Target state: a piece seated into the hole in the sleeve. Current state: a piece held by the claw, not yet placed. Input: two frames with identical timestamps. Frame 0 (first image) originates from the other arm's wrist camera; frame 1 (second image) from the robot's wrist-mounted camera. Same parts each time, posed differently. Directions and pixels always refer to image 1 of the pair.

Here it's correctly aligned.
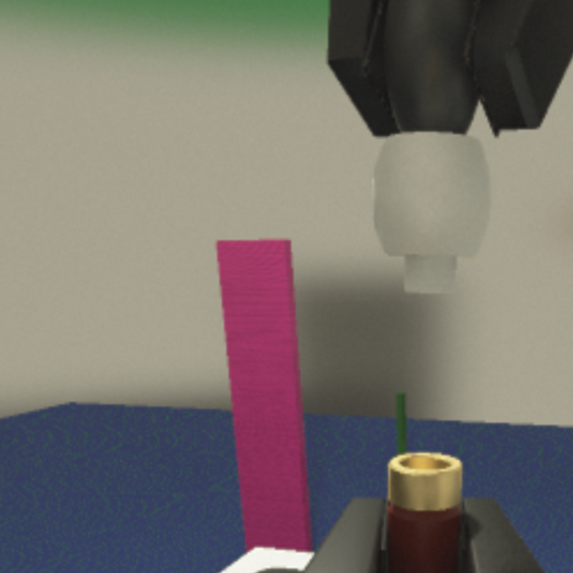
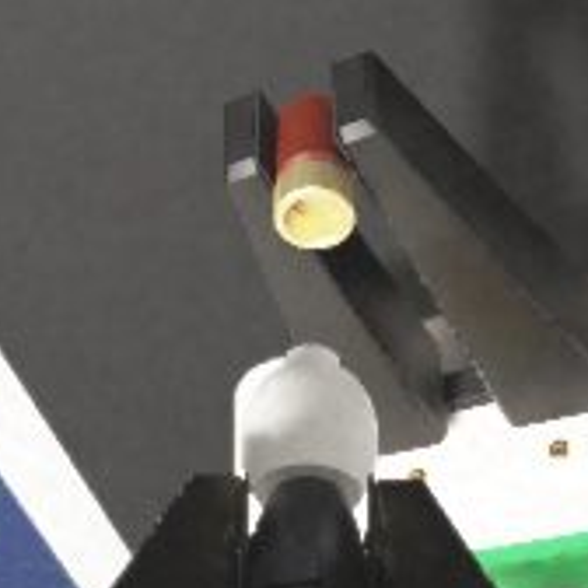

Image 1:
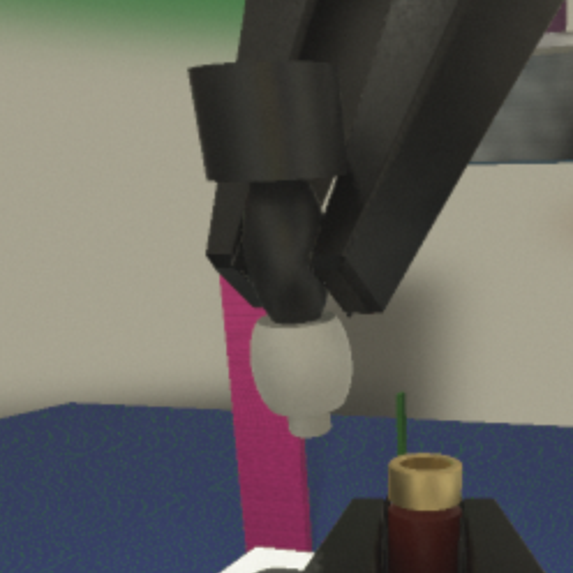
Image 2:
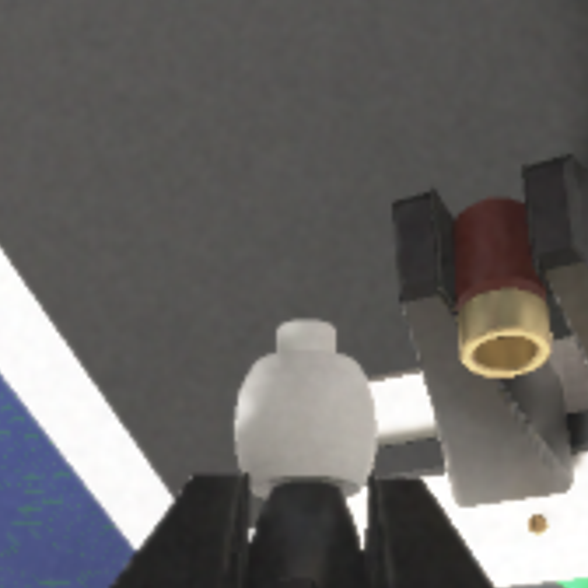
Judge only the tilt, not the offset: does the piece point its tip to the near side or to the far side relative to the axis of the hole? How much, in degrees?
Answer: far side, 9 deg
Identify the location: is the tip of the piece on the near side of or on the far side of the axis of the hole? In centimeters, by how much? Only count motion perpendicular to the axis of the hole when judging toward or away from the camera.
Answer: far side, 1.93 cm
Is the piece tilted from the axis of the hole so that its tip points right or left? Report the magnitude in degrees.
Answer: right, 4 deg
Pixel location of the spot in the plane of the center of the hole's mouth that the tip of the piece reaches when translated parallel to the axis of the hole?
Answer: (310, 434)

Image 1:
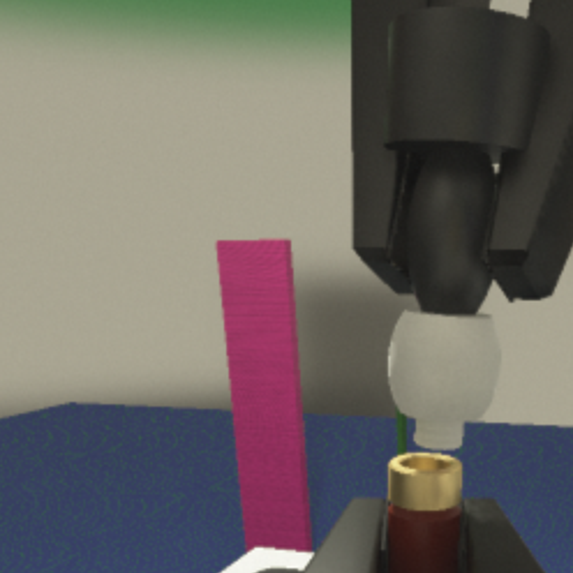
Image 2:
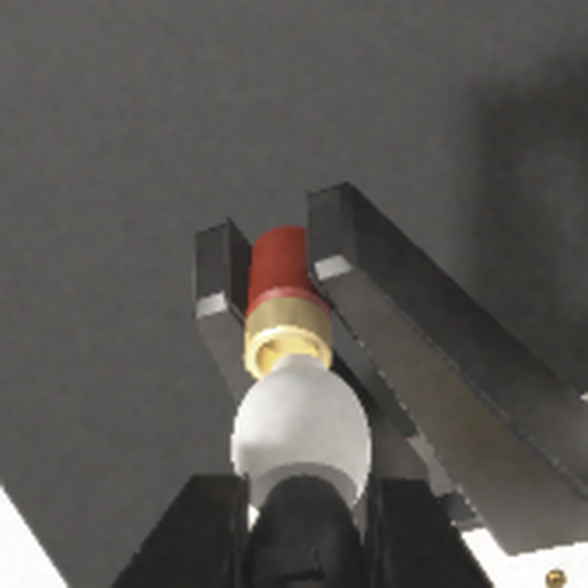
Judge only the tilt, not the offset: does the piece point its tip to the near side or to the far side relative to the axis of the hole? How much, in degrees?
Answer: far side, 1 deg
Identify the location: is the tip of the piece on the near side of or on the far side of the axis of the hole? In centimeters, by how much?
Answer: far side, 0.04 cm
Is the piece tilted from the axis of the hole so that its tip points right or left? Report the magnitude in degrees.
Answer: left, 3 deg
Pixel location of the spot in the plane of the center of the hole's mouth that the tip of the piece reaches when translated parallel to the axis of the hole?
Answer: (437, 461)

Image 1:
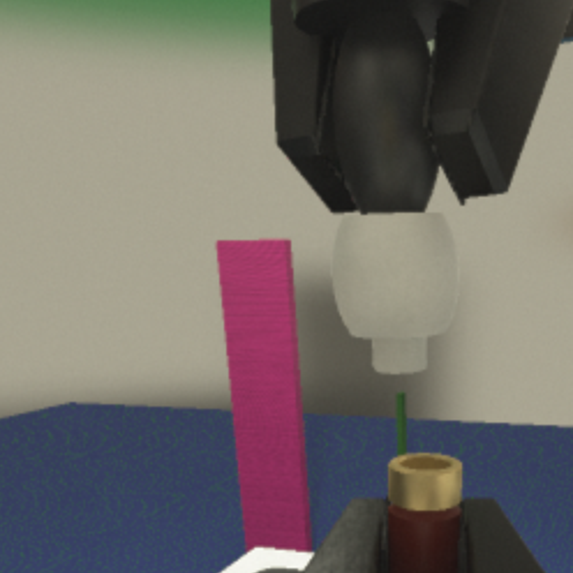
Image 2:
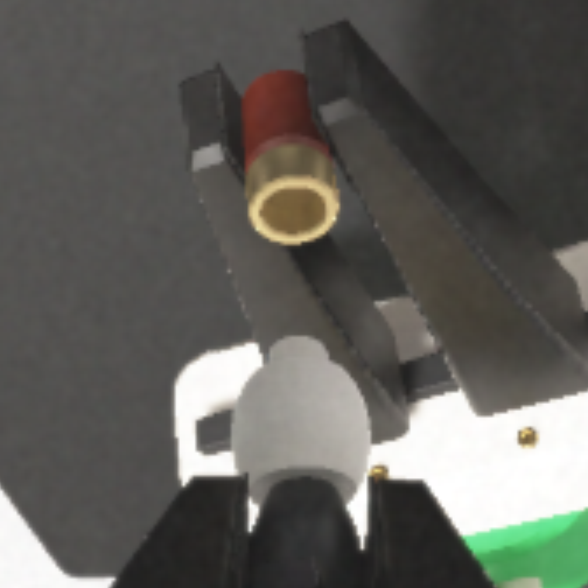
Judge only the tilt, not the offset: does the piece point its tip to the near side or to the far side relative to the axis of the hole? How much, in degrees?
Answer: far side, 2 deg
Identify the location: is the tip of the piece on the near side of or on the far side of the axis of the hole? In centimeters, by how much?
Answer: near side, 0.83 cm
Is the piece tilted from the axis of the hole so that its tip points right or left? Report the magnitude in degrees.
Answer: right, 3 deg
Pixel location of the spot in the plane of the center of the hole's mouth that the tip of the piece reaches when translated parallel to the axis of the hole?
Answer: (399, 476)

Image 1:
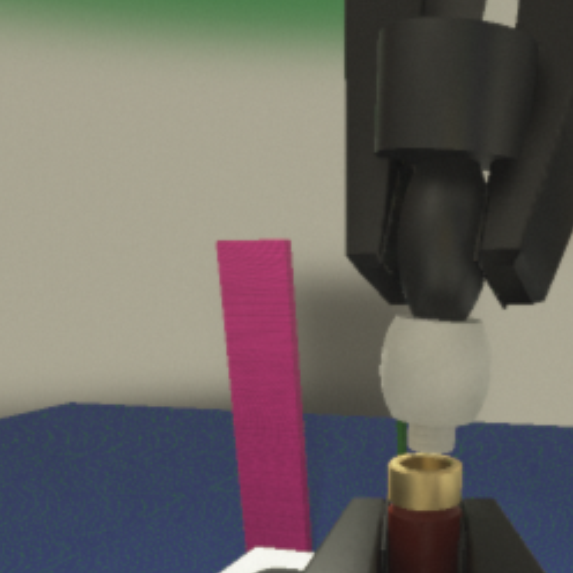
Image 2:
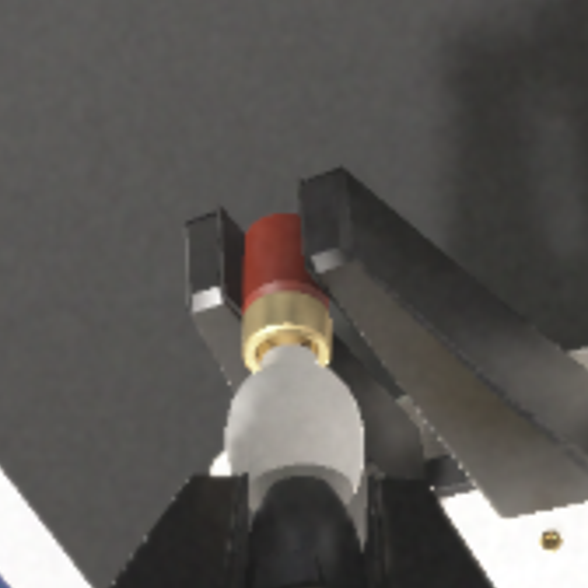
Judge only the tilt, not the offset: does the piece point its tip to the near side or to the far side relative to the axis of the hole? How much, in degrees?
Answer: far side, 1 deg
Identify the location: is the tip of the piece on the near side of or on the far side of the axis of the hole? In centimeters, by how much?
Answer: far side, 0.13 cm
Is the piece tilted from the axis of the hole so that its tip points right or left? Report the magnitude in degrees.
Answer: left, 2 deg
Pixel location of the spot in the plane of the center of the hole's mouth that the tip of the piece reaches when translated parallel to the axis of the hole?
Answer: (430, 460)

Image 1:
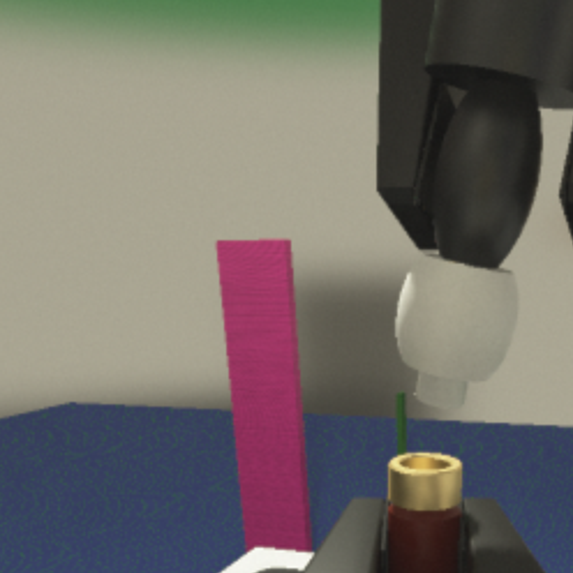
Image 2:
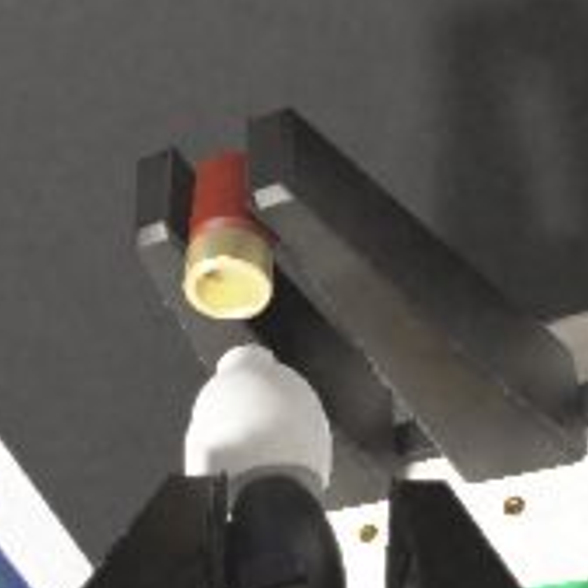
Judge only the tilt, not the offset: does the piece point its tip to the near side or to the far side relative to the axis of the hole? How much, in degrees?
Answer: far side, 5 deg
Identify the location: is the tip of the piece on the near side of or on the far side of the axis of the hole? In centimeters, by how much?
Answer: near side, 0.33 cm
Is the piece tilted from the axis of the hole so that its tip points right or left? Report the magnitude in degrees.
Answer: left, 10 deg
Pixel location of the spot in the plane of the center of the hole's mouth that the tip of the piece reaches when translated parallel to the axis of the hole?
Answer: (437, 468)
